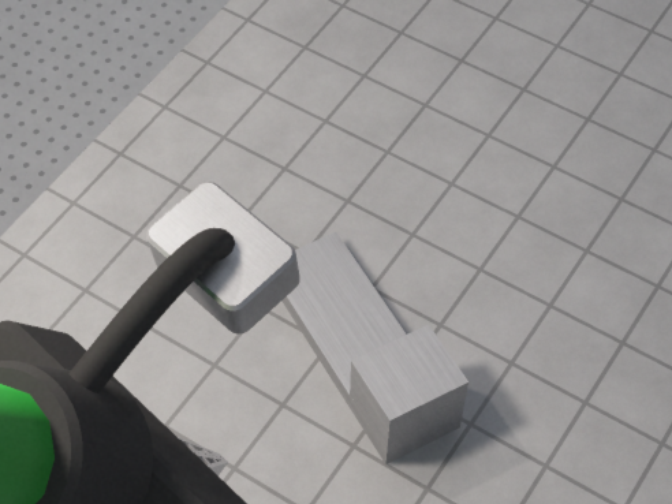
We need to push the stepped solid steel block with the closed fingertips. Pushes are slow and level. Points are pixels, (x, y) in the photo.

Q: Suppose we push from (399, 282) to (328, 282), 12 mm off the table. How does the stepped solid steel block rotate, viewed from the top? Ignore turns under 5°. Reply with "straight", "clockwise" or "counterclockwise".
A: counterclockwise
